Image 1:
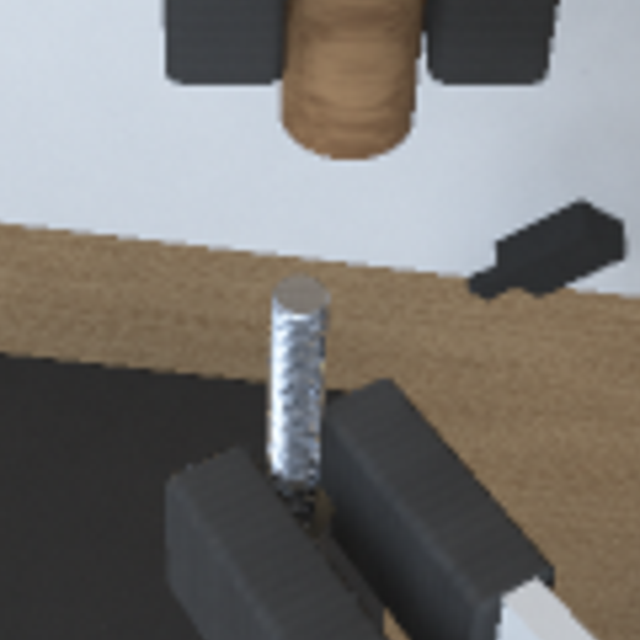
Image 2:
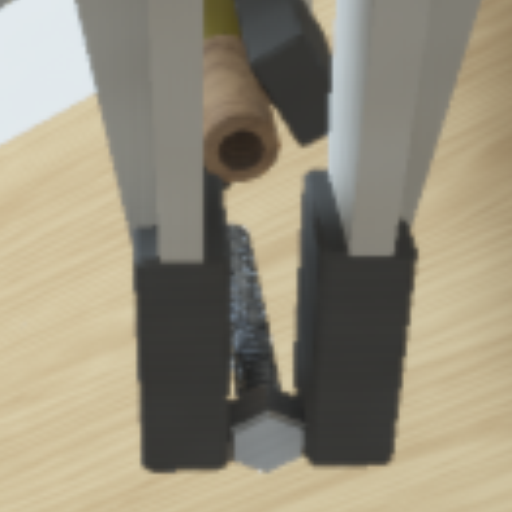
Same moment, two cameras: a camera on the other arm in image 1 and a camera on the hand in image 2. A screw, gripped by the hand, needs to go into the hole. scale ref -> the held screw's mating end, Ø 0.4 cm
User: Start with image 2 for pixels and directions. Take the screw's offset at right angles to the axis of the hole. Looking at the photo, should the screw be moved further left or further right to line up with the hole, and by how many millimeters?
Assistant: Further right, 2.7 mm
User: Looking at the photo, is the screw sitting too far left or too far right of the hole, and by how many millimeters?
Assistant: Too far left, 2.7 mm
